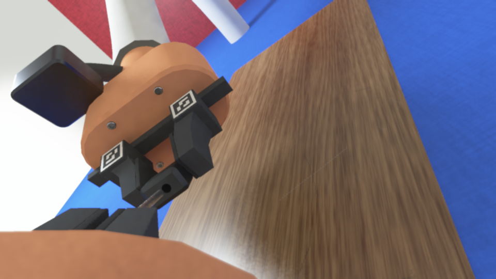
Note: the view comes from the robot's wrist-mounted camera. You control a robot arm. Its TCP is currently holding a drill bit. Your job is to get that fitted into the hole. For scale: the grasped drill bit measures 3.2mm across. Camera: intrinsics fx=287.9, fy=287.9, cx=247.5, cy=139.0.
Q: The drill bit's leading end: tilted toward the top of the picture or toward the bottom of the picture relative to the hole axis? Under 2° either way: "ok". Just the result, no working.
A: down
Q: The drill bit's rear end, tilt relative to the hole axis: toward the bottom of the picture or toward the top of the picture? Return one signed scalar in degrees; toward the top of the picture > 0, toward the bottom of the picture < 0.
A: +5
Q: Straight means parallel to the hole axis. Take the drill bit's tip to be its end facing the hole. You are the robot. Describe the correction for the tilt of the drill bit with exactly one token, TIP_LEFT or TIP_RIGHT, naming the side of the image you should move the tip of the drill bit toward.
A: TIP_LEFT
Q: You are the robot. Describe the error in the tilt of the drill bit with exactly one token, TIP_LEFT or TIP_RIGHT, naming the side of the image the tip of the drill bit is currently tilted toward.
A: TIP_RIGHT
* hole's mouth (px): (166, 188)
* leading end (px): (160, 193)
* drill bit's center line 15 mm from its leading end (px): (148, 203)
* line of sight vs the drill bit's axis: 23°
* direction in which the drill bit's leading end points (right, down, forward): [0.00, -0.09, 1.00]
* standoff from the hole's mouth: 5.6 mm
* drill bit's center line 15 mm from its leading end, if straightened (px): (150, 206)
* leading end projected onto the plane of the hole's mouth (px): (163, 188)
